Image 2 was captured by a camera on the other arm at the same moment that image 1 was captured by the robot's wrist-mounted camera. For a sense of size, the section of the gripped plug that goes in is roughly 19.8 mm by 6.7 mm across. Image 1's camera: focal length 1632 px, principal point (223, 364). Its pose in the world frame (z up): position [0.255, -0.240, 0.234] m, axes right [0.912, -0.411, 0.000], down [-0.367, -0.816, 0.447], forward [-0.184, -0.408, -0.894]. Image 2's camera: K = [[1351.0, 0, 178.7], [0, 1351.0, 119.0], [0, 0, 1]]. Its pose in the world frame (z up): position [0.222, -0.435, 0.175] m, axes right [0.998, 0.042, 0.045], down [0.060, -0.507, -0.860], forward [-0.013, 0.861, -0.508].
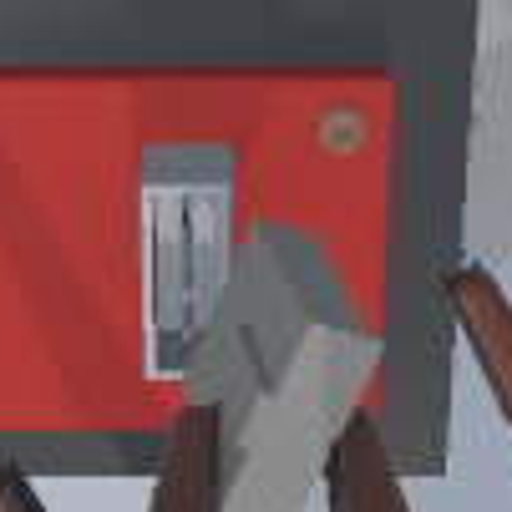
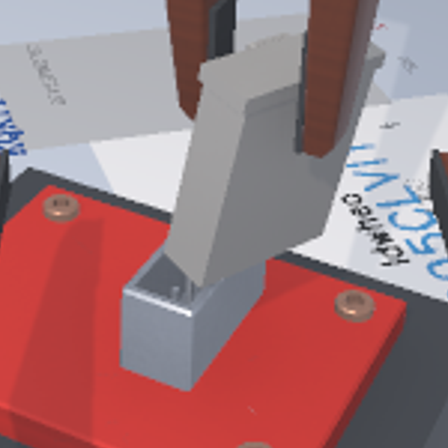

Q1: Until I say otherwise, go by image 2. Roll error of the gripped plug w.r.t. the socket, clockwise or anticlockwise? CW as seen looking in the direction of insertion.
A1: clockwise
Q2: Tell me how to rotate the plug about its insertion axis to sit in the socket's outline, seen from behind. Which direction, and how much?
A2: Counterclockwise, 23.2 degrees
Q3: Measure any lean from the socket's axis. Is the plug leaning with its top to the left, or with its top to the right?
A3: Top to the right
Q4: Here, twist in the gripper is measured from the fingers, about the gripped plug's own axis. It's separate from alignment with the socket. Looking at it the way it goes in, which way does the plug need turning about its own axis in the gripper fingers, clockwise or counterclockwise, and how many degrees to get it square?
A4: 23.2° counterclockwise
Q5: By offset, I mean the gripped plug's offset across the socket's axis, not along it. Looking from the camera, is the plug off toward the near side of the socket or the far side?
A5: Near side
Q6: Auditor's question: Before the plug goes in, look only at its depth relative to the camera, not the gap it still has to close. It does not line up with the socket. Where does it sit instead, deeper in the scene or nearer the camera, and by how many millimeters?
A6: Nearer the camera, 3.3 mm
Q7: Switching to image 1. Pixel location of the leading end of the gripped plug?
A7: (246, 308)
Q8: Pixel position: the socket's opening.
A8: (186, 285)
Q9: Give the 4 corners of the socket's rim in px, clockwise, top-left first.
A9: (150, 194), (221, 194), (221, 372), (154, 372)
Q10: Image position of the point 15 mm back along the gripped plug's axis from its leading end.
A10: (273, 374)
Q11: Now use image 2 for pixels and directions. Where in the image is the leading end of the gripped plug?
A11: (244, 246)
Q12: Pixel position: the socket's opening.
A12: (199, 251)
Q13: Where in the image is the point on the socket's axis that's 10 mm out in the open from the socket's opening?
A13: (203, 182)
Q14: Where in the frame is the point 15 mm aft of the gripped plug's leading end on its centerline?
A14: (272, 145)
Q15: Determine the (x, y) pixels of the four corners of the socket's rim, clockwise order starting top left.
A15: (208, 202), (259, 218), (188, 305), (133, 286)
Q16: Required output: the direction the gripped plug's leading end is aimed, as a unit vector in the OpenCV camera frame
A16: [-0.18, 0.80, 0.57]
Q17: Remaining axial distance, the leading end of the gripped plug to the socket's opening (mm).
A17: 3.7 mm
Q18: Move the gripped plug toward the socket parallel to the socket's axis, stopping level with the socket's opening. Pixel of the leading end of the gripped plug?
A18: (242, 270)
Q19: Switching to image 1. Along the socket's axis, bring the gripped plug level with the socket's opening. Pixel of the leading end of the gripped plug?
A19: (246, 294)
